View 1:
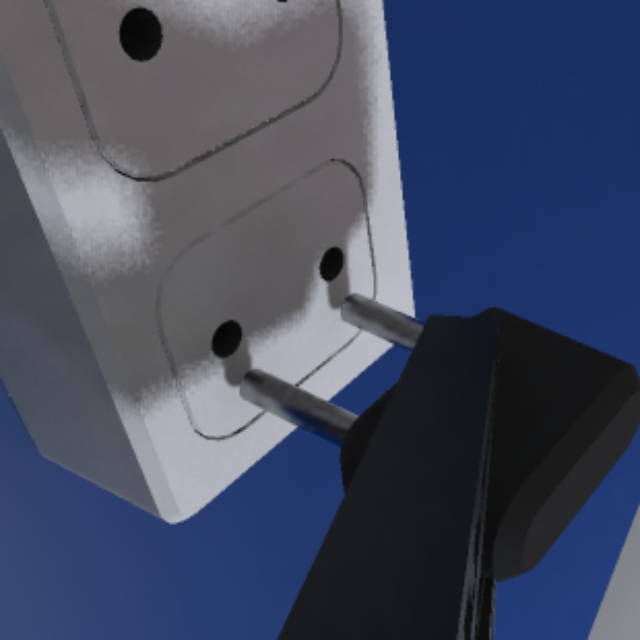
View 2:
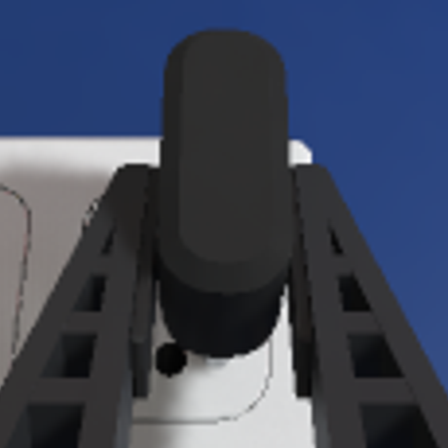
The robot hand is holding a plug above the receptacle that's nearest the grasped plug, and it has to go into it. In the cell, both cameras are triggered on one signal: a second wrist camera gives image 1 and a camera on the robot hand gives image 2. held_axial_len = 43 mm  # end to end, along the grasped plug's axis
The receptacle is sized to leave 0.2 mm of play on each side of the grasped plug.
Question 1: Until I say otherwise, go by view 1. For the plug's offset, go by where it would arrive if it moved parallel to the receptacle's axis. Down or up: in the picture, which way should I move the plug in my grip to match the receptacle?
up

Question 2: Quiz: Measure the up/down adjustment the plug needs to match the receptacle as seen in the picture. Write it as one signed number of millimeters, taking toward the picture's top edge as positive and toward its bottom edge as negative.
+4.1 mm

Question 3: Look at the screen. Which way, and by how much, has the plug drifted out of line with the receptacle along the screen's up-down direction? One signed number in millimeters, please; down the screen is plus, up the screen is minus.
+4.1 mm

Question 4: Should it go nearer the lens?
Yes

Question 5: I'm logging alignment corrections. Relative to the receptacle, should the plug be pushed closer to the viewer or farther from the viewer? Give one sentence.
It should be pushed closer to the viewer.
